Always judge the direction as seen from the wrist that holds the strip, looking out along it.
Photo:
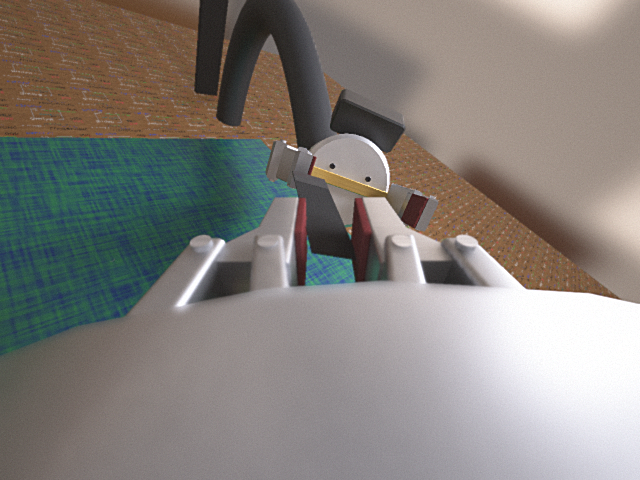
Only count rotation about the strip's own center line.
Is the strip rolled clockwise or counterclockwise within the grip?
Clockwise
